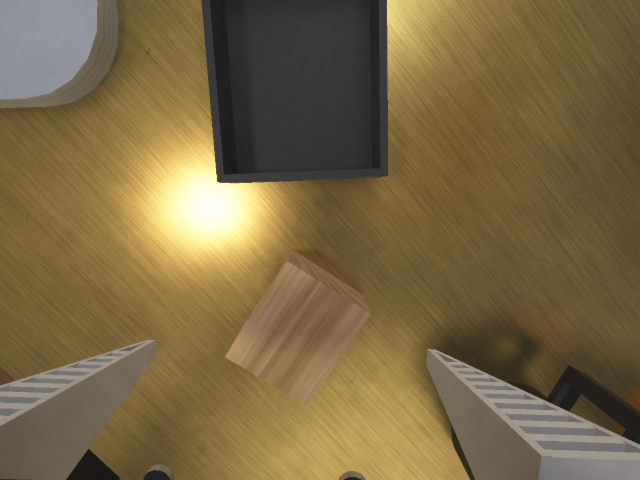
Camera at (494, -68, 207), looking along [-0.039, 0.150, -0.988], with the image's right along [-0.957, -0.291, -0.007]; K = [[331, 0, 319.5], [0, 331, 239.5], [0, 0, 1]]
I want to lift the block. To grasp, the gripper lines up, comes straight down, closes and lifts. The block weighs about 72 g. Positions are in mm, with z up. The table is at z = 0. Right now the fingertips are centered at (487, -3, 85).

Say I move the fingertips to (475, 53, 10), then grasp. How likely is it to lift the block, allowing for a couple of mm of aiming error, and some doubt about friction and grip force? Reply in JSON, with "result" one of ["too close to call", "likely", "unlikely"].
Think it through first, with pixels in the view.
Open fingertips: (213, 375) and (378, 381)
Their height above the table: 10 mm
Way in: clear.
The fingers overlap it by 23 mm from their tips.
They meet a corner or a slope.
That's too steep for friction to hold.
Answer: {"result": "unlikely"}

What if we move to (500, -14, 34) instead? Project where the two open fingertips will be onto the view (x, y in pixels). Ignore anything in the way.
(182, 278) and (381, 284)

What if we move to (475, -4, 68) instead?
(201, 335) and (440, 344)
